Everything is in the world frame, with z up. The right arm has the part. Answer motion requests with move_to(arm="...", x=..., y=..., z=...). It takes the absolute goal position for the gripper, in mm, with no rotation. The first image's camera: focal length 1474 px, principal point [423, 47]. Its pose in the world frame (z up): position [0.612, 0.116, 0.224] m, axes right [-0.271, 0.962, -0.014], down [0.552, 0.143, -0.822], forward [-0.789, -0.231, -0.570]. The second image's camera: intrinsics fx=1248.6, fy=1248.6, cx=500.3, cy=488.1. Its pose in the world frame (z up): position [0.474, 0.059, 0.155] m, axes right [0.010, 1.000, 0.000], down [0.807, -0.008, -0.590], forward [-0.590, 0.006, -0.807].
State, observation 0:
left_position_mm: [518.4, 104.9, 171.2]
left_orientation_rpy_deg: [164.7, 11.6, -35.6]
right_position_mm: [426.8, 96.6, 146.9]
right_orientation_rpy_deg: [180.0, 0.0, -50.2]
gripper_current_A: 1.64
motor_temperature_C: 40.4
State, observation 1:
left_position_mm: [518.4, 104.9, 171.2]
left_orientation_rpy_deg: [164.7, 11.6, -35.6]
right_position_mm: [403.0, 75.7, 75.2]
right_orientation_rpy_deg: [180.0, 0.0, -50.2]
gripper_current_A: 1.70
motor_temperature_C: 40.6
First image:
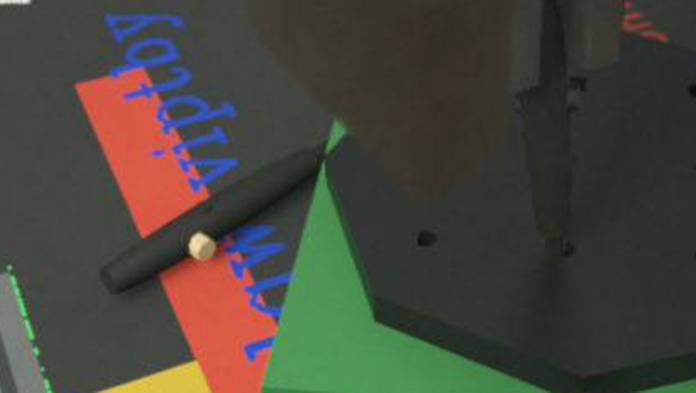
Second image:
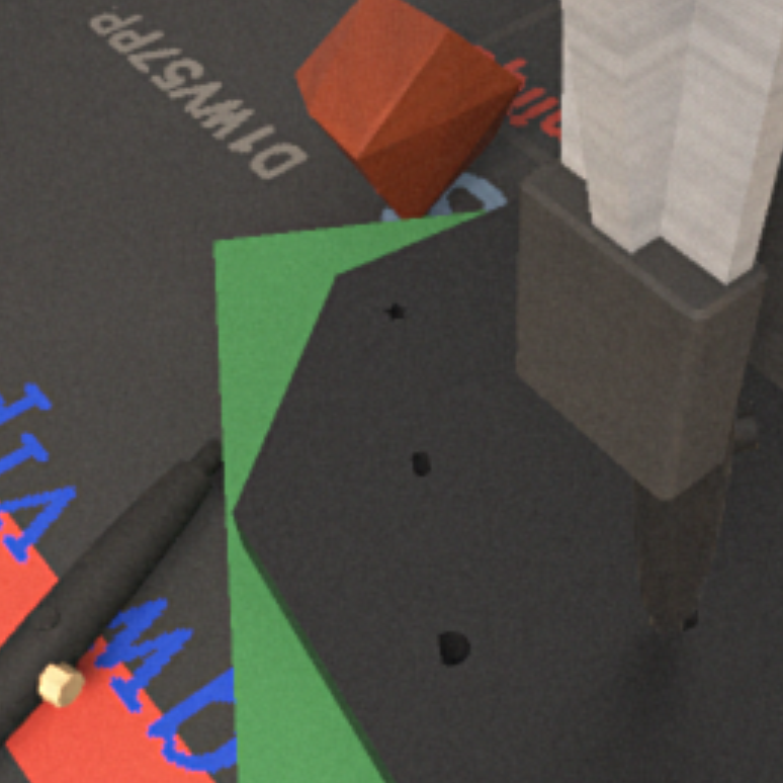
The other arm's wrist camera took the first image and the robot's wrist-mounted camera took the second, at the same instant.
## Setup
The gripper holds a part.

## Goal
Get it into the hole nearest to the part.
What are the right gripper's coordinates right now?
[403.0, 75.7, 75.2]
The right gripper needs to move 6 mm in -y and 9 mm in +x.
move_to(arm="right", x=412.0, y=69.7, z=75.2)
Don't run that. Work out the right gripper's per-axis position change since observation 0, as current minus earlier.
[-23.8, -20.9, -71.7]
